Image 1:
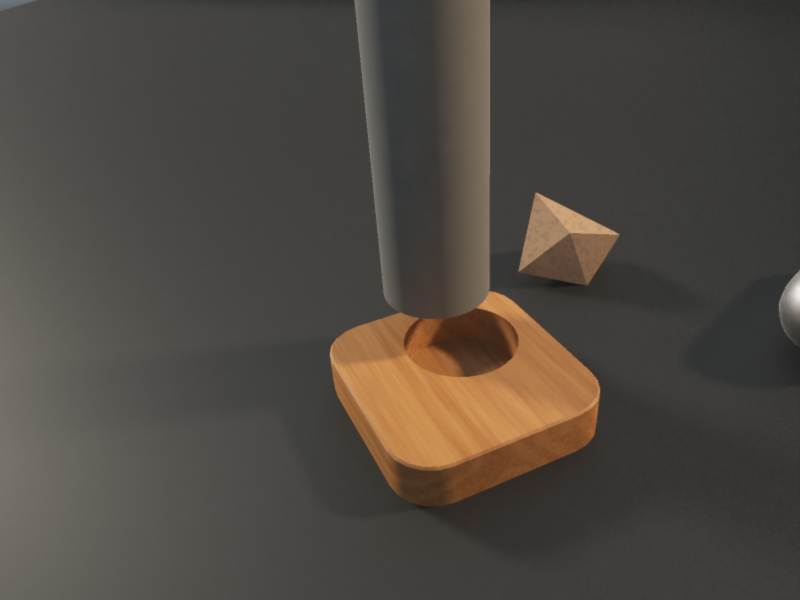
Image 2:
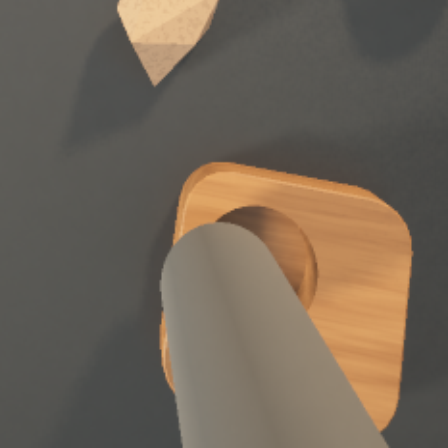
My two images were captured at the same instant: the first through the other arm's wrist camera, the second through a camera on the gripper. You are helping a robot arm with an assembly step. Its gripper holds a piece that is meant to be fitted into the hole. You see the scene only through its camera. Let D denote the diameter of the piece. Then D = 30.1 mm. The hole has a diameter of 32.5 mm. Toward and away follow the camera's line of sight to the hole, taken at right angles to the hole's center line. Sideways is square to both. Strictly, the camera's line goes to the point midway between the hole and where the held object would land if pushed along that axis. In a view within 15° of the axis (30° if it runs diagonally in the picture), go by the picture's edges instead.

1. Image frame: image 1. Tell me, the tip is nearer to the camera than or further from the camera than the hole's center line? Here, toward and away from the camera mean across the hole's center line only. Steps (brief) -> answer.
Image 1: tip at (436, 288), hole at (460, 339)
Image 2: tip at (220, 286), hole at (256, 270)
Let g be the gap along the axis, d the offset away from image 1's camera, and s the offset to the right in image 1
s ≈ -6.4 mm
In image 1 it looks 14.8 mm out along the axis: 0.79 g + 0.61 d + 0.01 s = 14.8
In image 2 it looks -0.8 mm out along the axis: 0.35 g - 0.84 d - 0.41 s = -0.8
Solving: g = 11.9 mm, d = 9.0 mm
So: further
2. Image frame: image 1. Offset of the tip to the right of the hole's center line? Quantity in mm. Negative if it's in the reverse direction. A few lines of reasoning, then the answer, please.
Tip at (436, 288), hole at (460, 339)
Gap along the axis ≈ 11.8 mm
Pushed straight in, it lands at (437, 321)
Its miss has a component of 22.3 px to the left
Scale that way ≈ 3.46 px/mm
Offset = 22.3 / 3.46 = 6.4 mm
So: -6.4
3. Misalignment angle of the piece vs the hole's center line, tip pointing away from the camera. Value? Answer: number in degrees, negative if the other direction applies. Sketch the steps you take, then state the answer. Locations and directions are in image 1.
Tip at (436, 288)
50 mm back along its center line: (428, 118)
If it were straight, that would be at (427, 118)
The difference has a component of 0.0 px further from the camera
At about 1.43 px/mm, that's 0.0 / 1.43 = 0.0 mm
Its back end leans asin(0.0 / 50) = 0° that way
So: 0
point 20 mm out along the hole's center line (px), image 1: (459, 280)
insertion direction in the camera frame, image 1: [0.07, 0.82, 0.56]
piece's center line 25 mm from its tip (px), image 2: (236, 331)
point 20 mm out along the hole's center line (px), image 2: (272, 301)
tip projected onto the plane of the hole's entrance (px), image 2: (214, 269)
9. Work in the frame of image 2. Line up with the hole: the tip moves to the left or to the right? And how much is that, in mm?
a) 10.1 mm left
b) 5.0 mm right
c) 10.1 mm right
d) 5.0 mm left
c
